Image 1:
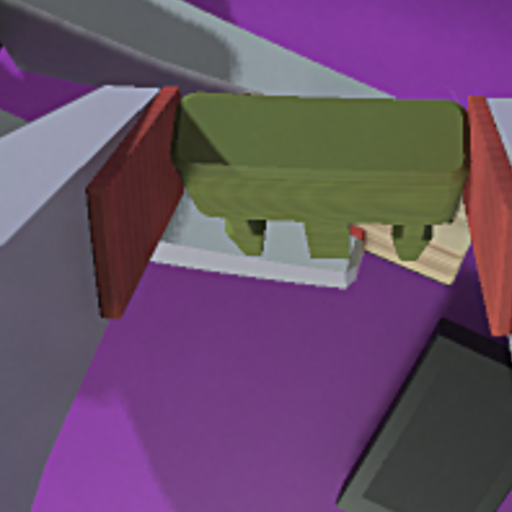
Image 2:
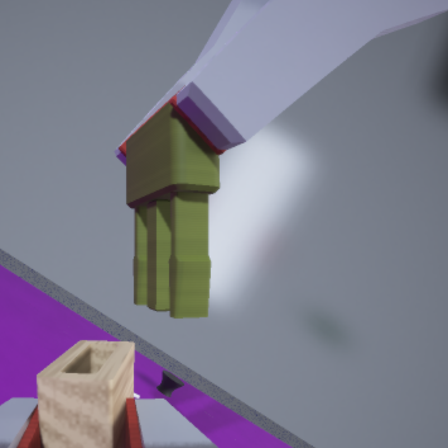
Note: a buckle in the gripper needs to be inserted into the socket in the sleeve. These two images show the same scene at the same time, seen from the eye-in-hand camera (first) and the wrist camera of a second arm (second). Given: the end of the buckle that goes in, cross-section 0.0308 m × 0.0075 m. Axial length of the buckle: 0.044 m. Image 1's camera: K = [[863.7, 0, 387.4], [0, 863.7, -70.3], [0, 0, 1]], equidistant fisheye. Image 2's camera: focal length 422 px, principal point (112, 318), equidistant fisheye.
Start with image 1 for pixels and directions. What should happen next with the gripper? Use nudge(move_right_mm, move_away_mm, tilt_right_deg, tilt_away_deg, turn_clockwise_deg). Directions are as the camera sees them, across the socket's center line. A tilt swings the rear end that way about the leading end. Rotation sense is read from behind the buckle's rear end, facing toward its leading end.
nudge(8.5, 15.4, 0, 0, 23)
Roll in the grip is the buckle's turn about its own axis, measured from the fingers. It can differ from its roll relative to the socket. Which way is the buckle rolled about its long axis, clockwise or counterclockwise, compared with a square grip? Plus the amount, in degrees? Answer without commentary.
0°
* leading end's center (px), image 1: (331, 237)
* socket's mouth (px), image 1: (381, 173)
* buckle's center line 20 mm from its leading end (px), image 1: (326, 198)
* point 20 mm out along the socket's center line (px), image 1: (384, 130)
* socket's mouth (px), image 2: (93, 356)
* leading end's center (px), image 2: (166, 309)
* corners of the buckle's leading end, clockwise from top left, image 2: (133, 303), (160, 303), (208, 317), (174, 318)
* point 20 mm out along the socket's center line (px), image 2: (92, 272)
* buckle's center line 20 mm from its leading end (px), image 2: (167, 221)
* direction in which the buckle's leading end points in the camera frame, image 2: [0.00, 0.99, 0.14]
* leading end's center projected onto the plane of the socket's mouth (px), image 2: (165, 360)
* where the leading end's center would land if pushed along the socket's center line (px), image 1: (333, 255)
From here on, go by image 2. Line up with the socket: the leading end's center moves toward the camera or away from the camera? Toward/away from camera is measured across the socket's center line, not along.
away
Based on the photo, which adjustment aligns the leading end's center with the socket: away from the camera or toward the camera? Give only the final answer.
away
